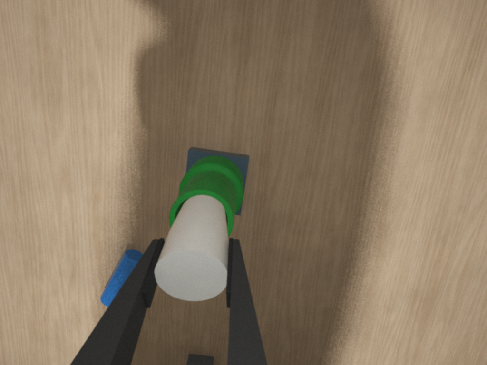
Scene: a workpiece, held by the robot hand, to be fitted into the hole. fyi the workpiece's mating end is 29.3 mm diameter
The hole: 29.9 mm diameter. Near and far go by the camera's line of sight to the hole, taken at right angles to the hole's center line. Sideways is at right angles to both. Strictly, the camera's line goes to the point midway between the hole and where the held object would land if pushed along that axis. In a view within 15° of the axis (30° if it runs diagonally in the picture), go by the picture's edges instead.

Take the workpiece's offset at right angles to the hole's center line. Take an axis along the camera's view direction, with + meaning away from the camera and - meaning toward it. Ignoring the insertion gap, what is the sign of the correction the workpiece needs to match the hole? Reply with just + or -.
+
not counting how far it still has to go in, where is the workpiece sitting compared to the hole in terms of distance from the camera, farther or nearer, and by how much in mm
nearer, 6.1 mm
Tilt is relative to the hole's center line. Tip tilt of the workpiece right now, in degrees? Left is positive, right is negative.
+6°
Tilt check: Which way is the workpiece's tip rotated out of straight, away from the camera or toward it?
The tip is rotated 14° toward the camera.
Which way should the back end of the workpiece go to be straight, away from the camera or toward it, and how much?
Toward the camera, 14 degrees.
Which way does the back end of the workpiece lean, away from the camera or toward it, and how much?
Away from the camera, 14 degrees.
